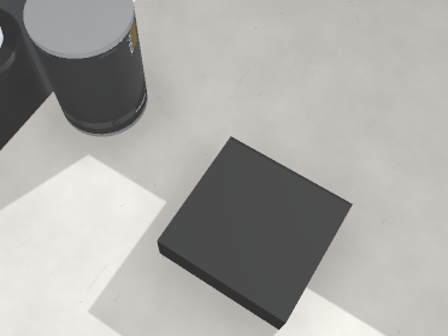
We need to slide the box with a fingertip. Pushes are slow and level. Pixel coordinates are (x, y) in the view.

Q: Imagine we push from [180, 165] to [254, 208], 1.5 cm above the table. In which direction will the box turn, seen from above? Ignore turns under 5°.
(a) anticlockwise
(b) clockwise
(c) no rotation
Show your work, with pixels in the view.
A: In the view, it goes mostly right.
The center of mass is at [253, 229].
The push's line passes above the center of mass.
Pushing right, above the center of mass, turns it clockwise.
Answer: b
